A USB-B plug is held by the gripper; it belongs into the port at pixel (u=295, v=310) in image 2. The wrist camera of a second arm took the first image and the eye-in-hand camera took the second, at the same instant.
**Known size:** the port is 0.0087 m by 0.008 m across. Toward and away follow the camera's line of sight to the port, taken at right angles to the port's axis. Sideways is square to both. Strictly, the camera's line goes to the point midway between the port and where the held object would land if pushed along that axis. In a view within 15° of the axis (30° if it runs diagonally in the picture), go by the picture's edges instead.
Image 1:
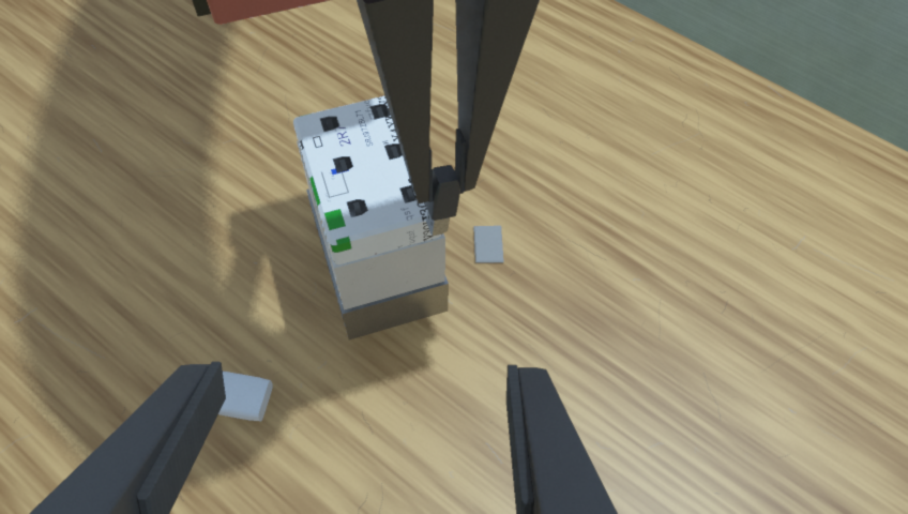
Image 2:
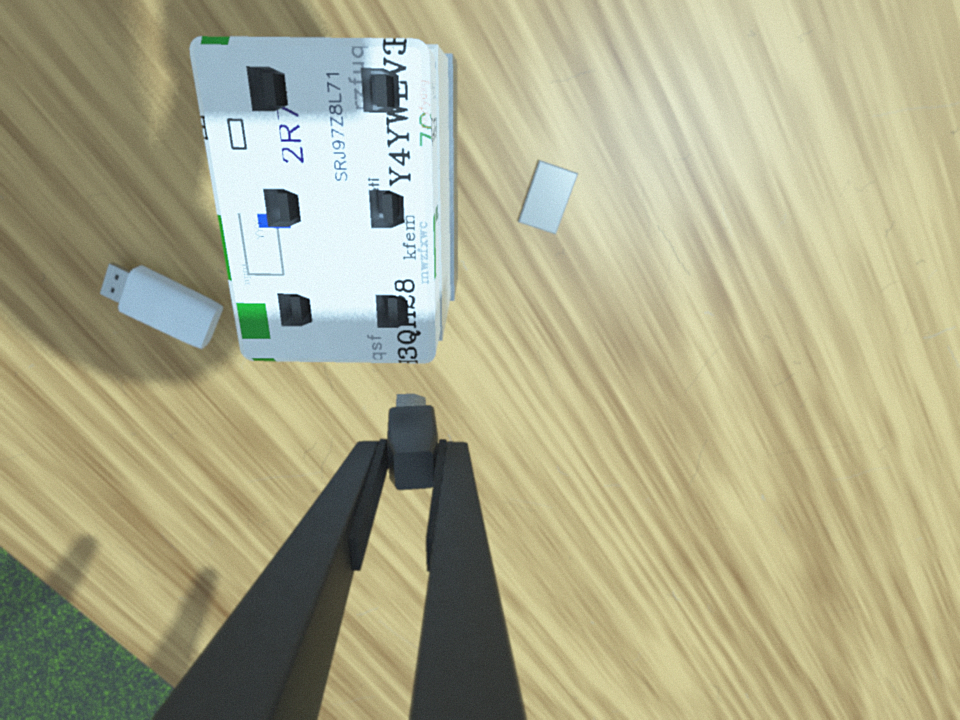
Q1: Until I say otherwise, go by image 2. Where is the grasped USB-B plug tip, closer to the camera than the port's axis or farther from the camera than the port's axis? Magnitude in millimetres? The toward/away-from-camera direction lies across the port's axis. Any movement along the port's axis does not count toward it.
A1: farther, 7 mm
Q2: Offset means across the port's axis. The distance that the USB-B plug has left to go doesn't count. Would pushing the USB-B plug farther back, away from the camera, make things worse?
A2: Yes
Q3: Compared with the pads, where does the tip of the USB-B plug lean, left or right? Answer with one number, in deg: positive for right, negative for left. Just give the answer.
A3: -8
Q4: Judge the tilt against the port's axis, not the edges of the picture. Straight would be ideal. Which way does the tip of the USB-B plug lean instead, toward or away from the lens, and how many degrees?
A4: Away from the lens, 8°
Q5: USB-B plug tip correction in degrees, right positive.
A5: 4
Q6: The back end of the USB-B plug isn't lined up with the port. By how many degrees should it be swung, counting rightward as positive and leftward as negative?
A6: -4°
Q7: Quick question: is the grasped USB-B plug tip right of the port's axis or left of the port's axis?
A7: right
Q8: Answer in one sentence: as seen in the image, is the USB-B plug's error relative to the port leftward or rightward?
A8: Its error is rightward.
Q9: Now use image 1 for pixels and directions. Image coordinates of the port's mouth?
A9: (357, 207)
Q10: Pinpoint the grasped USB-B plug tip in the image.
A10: (437, 227)
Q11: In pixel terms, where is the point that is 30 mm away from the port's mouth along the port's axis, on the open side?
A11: (350, 165)
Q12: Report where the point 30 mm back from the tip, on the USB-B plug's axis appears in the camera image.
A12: (444, 178)
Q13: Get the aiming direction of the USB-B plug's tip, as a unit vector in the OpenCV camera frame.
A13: [-0.11, 0.61, 0.78]
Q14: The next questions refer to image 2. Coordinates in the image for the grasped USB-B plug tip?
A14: (411, 407)
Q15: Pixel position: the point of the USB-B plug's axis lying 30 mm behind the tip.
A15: (413, 465)
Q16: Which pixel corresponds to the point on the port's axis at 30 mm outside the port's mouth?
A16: (249, 358)
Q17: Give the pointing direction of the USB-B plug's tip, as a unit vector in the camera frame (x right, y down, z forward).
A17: [-0.13, -0.32, 0.94]
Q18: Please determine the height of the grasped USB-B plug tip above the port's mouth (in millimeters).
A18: 5 mm
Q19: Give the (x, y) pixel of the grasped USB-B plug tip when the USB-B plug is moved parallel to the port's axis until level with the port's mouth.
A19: (413, 397)
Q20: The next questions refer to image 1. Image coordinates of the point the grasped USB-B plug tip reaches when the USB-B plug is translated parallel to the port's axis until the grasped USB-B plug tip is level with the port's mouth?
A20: (437, 234)
